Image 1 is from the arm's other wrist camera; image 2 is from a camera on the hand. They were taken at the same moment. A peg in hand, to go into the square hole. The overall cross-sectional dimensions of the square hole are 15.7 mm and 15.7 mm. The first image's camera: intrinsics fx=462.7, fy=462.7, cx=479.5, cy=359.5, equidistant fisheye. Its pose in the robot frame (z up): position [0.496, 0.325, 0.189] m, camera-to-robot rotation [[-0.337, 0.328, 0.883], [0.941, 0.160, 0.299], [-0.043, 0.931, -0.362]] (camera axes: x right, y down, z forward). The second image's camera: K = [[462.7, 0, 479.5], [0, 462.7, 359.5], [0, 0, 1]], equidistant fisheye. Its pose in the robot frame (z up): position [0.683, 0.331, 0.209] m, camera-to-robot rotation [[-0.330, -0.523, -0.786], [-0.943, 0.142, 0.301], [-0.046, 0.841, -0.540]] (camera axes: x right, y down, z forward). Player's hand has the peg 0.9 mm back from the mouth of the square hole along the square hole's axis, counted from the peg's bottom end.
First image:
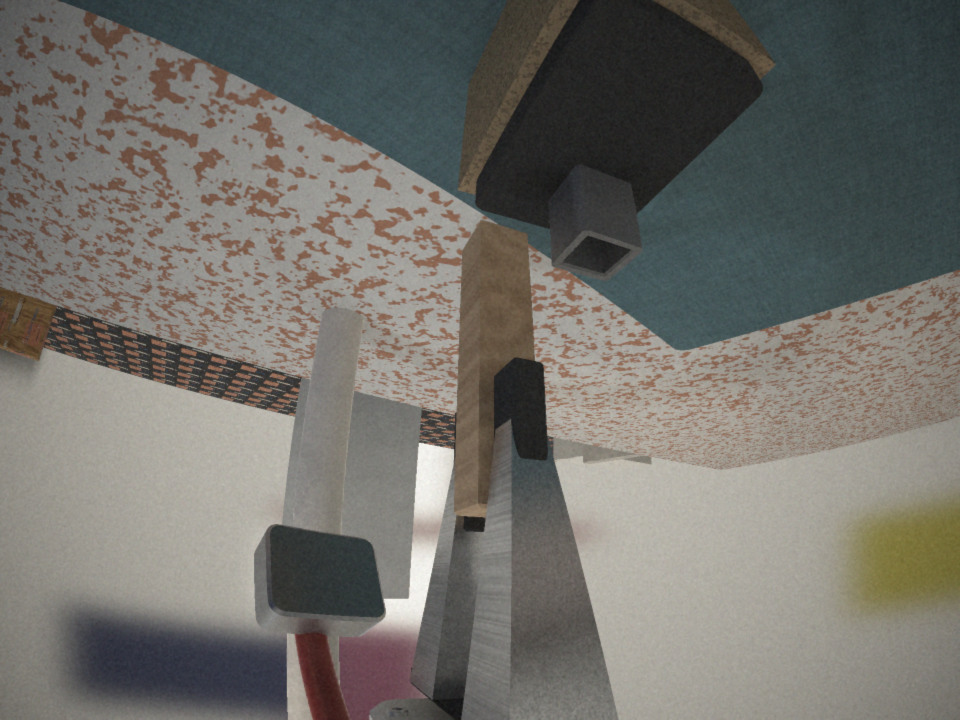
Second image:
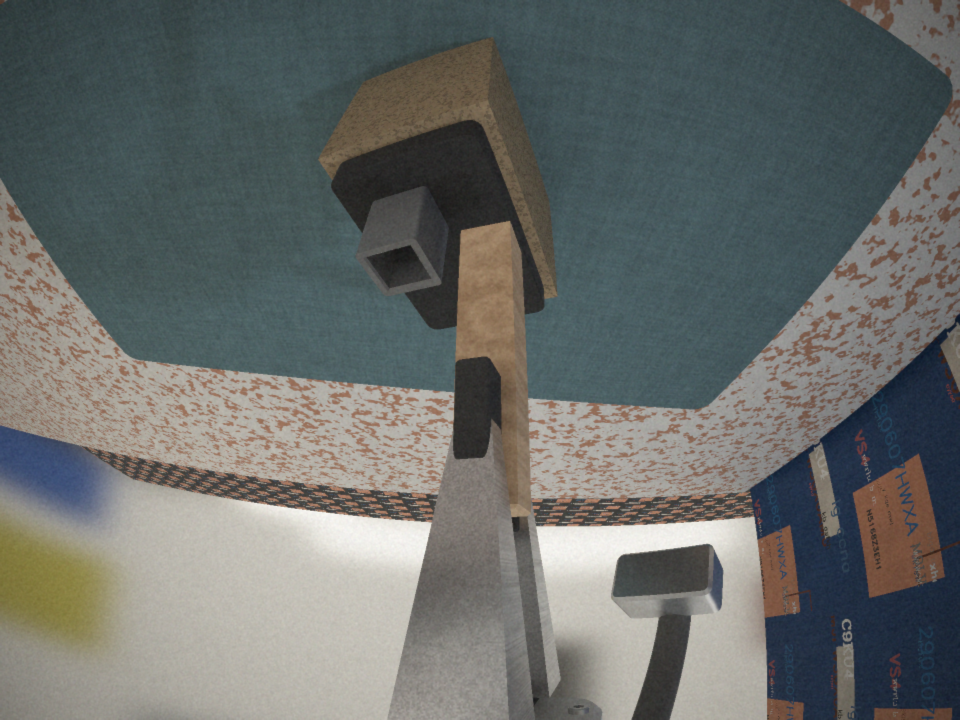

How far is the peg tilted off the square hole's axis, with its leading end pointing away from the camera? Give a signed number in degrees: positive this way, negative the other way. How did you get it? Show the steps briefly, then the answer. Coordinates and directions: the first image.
If it were straight, the peg would be seen about 54° from end-on
It's seen about 48° from end-on
Its back end leans 54 - 48 = 6° towards the camera, so its leading end points away from the camera
=> +6

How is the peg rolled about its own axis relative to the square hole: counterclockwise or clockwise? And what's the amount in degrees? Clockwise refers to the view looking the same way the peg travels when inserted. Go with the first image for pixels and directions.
3° clockwise

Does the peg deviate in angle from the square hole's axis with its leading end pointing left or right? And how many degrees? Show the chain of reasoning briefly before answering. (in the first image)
Leading end at [494, 239]
30 mm back along its center line: [495, 329]
If it were straight, that would be at [490, 334]
The difference has a component of 5.6 px right
At about 3.9 px/mm, that's 5.6 / 3.9 = 1.4 mm
Its back end leans asin(1.4 / 30) = 3° that way, so its leading end points left
=> 3° left

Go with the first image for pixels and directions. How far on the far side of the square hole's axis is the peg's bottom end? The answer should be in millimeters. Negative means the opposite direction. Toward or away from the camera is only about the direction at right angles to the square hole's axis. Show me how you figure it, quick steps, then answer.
The first image: leading end at [494, 239], square hole at [596, 257]
The second image: leading end at [492, 239], square hole at [398, 269]
Let g be the gap along the axis, d the offset away from the first image's camera, and s the offset to the right in the first image
s ≈ -30.3 mm
In the first image it looks -7.9 mm out along the axis: 0.83 g + 0.55 d + 0.07 s = -7.9
In the second image it looks 24.1 mm across the axis (right is positive): -0.89 d - 0.45 s = 24.1
Solving: g = 0.8 mm, d = -11.8 mm
=> -11.8

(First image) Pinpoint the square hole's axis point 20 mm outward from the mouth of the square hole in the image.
[601, 315]

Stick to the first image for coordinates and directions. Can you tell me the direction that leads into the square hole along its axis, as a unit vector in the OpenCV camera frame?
[0.04, -0.93, 0.36]

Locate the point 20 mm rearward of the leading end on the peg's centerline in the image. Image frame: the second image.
[492, 296]

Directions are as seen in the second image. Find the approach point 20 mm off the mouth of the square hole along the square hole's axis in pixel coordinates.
[388, 319]

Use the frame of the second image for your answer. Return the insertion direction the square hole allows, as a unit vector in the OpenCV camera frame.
[0.05, -0.84, 0.54]

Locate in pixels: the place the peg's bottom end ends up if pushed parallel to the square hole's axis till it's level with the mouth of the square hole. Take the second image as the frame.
[492, 237]

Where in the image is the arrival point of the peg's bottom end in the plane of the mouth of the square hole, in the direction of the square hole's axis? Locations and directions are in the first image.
[494, 237]

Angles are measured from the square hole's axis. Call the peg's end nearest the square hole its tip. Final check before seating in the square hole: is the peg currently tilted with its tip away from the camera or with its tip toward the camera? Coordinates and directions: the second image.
It is tilted with its tip 5° toward the camera.

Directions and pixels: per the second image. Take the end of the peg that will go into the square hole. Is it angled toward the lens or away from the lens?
Toward the lens

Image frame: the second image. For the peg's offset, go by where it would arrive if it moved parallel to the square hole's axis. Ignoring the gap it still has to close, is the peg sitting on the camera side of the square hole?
Yes

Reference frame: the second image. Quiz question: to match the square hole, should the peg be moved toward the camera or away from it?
Away from it
